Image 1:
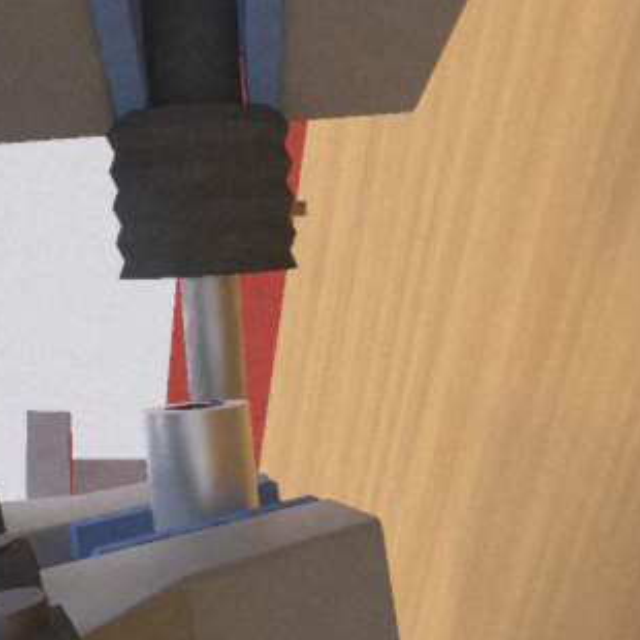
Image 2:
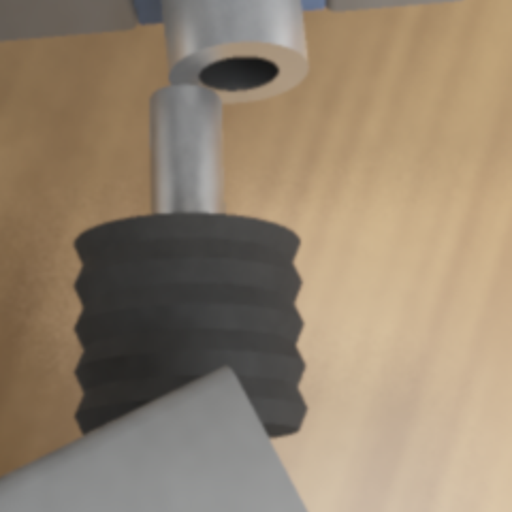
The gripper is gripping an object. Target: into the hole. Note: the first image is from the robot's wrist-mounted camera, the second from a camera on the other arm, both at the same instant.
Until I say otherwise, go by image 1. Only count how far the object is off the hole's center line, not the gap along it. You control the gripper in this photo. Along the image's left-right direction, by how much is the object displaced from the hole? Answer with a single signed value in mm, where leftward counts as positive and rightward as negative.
-1.8 mm
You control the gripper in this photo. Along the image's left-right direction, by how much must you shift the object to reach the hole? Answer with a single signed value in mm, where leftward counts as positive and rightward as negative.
+1.8 mm
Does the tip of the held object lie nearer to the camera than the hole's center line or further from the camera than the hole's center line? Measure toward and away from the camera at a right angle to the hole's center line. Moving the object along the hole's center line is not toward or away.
Nearer
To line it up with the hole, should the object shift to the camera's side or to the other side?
the other side
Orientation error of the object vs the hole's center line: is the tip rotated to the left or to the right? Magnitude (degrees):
Left, 1°
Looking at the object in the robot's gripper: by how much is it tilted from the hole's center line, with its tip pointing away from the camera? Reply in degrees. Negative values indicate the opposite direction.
4
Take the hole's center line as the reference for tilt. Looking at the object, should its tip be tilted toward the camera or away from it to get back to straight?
toward
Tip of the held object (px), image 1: (218, 396)
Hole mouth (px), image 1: (195, 406)
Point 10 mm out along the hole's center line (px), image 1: (181, 274)
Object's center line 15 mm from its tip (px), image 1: (202, 188)
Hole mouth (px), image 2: (239, 74)
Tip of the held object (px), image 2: (185, 98)
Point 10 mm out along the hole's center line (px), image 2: (257, 237)
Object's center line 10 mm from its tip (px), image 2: (189, 261)
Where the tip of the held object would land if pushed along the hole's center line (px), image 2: (184, 86)
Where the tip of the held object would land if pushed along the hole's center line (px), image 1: (219, 407)
